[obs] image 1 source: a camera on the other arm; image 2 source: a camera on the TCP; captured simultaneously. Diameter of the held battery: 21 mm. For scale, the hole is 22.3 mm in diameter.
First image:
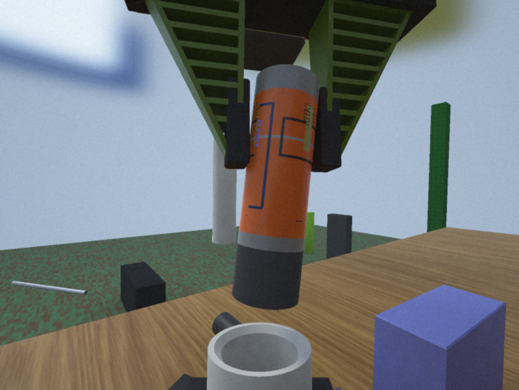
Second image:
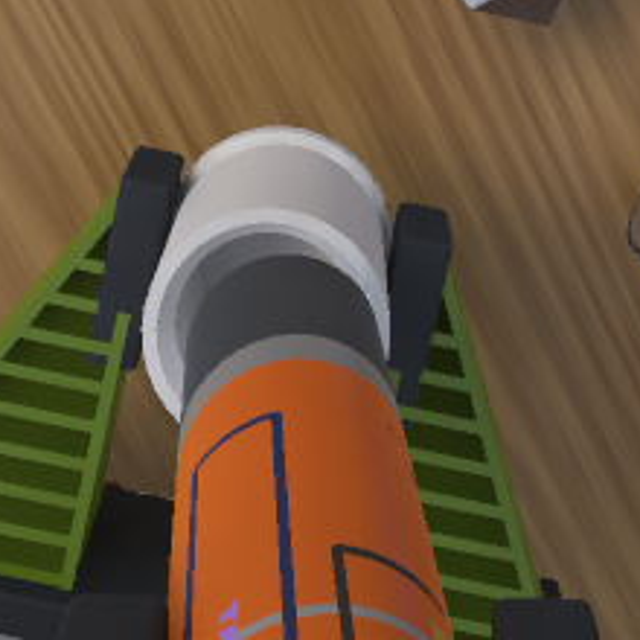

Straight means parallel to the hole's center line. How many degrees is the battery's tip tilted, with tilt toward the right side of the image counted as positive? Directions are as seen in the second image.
-6.1°

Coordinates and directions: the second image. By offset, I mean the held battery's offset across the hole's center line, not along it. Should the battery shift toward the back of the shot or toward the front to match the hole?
Toward the back

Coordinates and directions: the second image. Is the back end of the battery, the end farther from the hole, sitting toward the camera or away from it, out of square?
Away from it

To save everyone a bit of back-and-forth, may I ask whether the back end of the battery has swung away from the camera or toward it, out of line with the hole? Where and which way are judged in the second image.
Away
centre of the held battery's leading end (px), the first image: x=264, y=296
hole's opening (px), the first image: x=259, y=343
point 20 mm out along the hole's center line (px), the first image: x=259, y=273
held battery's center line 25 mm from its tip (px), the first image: x=273, y=217
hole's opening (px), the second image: x=266, y=332
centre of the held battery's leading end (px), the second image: x=283, y=347
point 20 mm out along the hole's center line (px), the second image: x=252, y=432
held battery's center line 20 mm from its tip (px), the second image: x=293, y=471
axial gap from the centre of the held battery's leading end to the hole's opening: 12 mm
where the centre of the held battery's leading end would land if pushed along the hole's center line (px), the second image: x=288, y=296
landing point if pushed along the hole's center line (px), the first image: x=264, y=336

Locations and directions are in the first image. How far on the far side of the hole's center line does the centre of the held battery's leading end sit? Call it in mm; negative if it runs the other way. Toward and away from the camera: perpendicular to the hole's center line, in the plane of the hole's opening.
5
